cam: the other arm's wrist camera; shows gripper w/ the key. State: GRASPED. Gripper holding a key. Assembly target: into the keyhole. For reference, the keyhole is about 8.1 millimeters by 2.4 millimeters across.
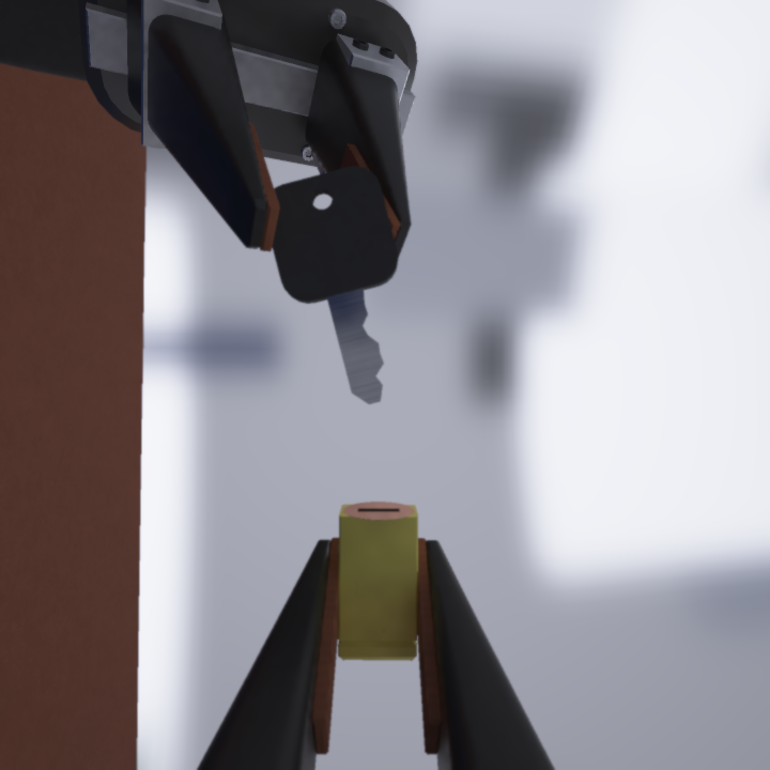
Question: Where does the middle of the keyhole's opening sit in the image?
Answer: (378, 510)
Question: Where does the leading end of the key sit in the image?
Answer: (374, 402)
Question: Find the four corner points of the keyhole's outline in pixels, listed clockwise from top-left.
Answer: (358, 508), (399, 508), (399, 512), (357, 511)
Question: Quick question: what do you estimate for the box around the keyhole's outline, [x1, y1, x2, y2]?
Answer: [357, 508, 399, 512]
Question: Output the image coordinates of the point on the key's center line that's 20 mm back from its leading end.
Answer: (349, 304)
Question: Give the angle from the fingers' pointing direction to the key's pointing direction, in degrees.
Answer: 39
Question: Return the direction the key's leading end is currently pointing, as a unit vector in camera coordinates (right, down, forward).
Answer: [0.25, 0.97, 0.00]
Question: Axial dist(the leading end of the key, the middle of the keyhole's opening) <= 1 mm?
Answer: no
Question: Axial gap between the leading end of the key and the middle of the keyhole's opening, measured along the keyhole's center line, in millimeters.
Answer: 21 mm
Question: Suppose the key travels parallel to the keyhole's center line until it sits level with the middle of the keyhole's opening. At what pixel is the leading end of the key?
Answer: (374, 508)
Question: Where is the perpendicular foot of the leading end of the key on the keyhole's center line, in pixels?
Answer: (379, 403)
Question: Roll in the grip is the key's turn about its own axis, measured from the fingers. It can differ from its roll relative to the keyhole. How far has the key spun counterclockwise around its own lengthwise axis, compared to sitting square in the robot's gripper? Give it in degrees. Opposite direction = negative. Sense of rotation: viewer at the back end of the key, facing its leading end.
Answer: -26
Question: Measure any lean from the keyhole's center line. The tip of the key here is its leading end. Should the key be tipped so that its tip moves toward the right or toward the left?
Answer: Its tip should move toward the left.
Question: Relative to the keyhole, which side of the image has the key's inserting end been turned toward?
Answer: Right
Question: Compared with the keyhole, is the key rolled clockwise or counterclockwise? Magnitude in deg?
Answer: 1 degree clockwise
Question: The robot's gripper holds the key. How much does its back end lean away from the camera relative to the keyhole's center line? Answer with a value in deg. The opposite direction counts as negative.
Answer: 1
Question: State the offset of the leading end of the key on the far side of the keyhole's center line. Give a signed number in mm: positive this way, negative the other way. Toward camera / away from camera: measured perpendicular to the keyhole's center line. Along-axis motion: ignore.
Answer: 2
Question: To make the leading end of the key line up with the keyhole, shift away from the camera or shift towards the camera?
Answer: towards
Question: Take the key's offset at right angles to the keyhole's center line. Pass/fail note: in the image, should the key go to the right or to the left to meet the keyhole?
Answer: To the right
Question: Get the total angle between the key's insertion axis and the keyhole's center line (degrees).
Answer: 15
